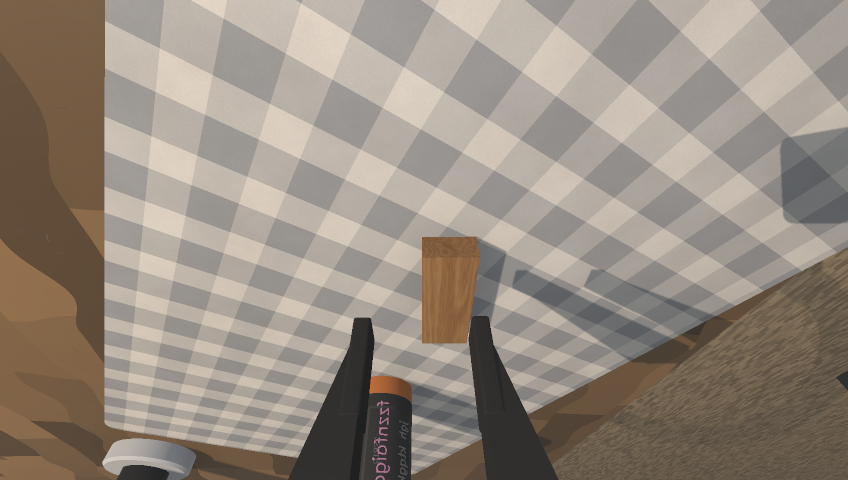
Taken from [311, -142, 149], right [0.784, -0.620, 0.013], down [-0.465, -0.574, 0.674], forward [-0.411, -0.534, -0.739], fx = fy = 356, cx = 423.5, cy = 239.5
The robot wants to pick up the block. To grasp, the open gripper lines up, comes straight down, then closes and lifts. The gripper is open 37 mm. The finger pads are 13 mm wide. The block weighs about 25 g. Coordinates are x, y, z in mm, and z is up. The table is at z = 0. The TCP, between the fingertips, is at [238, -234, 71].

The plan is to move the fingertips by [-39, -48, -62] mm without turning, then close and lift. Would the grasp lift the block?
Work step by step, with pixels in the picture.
Open fingertips: [389, 300] and [448, 299]
Their height above the table: 9 mm
Way in: a finger hits the block at [458, 314].
Answer: No.
